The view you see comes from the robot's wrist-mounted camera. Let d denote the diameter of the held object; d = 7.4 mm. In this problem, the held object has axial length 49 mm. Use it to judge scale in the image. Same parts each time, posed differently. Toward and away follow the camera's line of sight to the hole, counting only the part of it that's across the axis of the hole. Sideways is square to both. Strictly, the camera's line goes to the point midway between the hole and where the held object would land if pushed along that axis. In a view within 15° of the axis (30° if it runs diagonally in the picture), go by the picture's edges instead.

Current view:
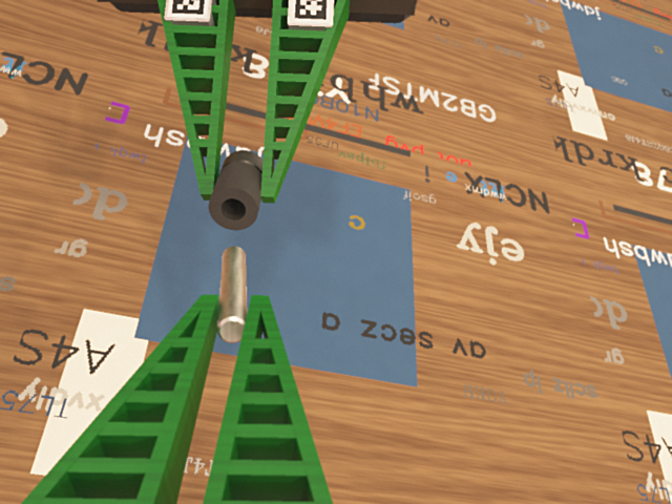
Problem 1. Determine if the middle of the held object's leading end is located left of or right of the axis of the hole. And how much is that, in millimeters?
right, 4 mm
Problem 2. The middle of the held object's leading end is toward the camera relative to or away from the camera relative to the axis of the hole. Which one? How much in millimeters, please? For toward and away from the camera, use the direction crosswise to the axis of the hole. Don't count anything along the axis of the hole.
away, 2 mm
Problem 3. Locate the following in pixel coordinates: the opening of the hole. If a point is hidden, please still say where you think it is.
[233, 209]
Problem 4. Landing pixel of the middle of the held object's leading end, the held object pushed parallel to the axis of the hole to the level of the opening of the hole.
[244, 217]
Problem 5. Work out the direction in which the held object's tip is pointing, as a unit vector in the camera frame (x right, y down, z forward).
[-0.15, -0.39, 0.91]
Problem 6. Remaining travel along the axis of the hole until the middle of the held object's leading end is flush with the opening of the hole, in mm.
23 mm

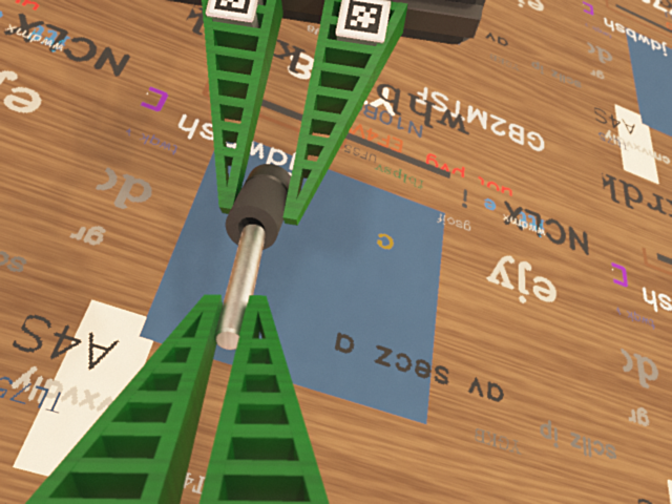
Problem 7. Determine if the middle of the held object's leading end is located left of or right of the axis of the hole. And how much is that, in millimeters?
right, 1 mm
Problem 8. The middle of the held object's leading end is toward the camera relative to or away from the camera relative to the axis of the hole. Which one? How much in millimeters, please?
toward, 2 mm
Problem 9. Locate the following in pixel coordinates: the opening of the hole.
[251, 228]
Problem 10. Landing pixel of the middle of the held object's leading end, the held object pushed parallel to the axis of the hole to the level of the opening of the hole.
[256, 226]
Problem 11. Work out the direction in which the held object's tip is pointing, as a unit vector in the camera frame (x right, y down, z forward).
[0.02, -0.58, 0.81]
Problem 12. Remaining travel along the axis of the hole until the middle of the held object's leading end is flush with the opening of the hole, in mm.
4 mm

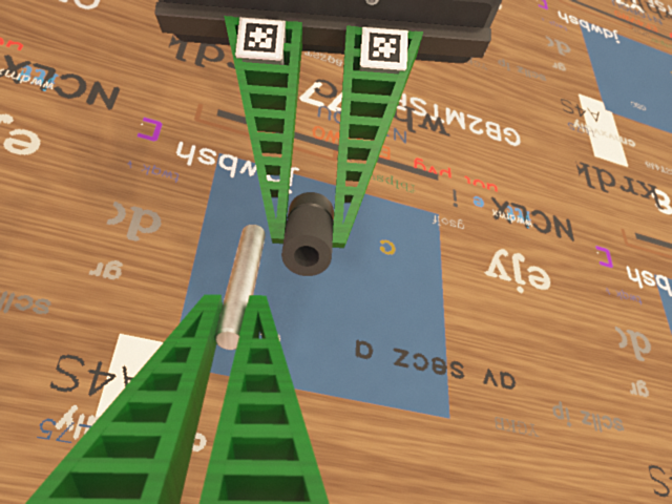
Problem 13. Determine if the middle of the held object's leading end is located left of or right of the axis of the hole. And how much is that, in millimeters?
left, 18 mm
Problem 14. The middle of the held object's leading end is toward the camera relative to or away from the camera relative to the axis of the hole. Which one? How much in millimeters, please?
toward, 12 mm
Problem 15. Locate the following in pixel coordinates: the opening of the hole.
[306, 256]
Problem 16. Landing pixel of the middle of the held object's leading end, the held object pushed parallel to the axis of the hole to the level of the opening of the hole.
[257, 216]
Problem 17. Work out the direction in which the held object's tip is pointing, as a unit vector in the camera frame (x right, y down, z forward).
[0.02, -0.58, 0.81]
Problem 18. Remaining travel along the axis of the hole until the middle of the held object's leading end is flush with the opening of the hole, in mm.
10 mm

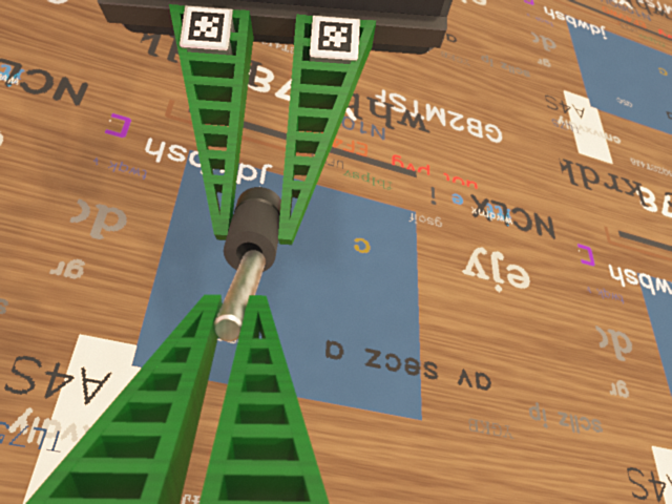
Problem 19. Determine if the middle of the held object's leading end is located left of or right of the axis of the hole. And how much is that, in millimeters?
right, 2 mm
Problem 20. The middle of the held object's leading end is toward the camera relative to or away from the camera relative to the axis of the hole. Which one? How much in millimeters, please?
toward, 1 mm
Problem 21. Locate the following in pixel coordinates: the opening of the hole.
[249, 253]
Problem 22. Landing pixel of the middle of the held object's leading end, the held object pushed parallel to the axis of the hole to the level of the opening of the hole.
[255, 252]
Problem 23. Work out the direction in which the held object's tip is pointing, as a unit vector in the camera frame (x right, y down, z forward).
[0.00, -0.35, 0.94]
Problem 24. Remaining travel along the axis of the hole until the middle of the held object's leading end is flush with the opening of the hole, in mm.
5 mm
